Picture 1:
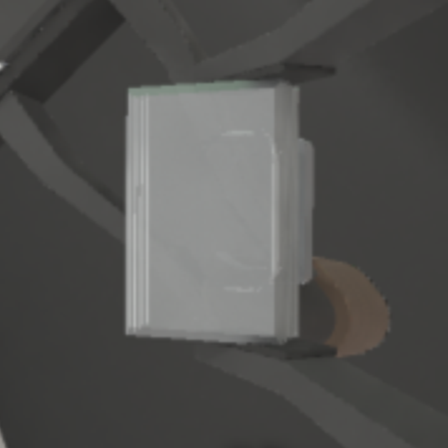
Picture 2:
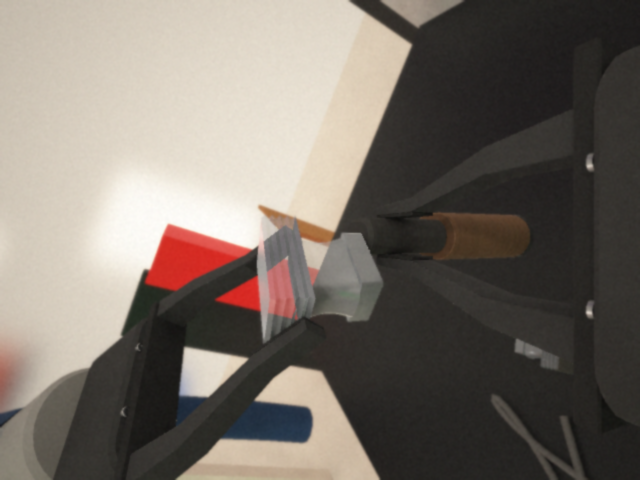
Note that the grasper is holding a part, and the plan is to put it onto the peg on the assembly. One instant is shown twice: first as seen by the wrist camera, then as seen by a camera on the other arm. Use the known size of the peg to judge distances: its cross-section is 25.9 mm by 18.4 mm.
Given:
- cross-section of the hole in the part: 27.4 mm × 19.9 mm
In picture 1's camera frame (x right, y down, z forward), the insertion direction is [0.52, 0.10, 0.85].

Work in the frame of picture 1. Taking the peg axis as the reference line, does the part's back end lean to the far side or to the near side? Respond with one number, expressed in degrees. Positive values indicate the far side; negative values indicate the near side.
-5

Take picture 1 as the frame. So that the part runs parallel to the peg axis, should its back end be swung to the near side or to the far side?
far side

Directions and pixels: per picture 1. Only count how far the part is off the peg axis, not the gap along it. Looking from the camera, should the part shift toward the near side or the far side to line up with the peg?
Far side

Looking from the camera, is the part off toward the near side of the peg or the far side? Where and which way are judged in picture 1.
Near side

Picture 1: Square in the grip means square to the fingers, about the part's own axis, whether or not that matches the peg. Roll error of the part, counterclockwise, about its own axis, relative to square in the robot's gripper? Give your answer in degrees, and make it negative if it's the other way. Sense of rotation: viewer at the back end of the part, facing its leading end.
-1

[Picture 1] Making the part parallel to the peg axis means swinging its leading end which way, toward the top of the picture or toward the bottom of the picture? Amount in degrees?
down, 5°

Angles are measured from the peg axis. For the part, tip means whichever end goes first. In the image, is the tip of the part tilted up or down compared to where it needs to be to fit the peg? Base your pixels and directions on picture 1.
up

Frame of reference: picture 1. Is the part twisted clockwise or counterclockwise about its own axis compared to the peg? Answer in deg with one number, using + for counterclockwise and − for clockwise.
-39
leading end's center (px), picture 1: (258,211)
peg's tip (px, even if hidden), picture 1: (242,305)
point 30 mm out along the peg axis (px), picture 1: (196,305)
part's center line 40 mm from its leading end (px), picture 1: (209,211)
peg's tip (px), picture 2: (356,236)
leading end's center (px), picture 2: (364,275)
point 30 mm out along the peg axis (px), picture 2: (301,236)
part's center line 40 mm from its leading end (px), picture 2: (278,277)
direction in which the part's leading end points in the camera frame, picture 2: [0.96, 0.01, 0.27]
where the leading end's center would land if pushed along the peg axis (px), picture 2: (372,275)
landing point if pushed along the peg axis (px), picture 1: (263,212)

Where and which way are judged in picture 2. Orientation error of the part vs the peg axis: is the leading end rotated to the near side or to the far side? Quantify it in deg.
near side, 7°

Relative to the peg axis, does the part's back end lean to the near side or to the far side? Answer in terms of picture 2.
far side

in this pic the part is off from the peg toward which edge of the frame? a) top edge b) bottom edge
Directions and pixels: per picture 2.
b

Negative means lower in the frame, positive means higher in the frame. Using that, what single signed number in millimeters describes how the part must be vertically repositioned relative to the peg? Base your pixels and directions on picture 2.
+19.1 mm
